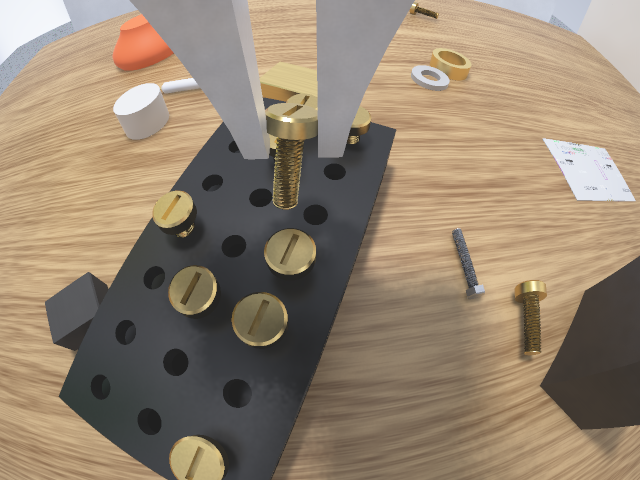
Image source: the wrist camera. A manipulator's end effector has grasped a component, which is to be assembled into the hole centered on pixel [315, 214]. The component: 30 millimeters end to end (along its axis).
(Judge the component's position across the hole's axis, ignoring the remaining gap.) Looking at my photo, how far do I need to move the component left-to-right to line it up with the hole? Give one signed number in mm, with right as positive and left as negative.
+10.1 mm

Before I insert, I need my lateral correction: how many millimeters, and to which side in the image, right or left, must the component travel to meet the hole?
10.1 mm, right

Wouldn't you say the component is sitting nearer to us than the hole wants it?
Yes

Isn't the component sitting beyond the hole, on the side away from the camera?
No

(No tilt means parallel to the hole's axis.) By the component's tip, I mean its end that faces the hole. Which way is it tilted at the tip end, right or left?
left

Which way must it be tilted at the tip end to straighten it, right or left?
right

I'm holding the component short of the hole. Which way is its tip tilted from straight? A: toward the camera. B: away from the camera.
A

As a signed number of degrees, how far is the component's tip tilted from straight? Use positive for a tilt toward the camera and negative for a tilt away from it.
+20°

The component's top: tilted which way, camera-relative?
Away from the camera.
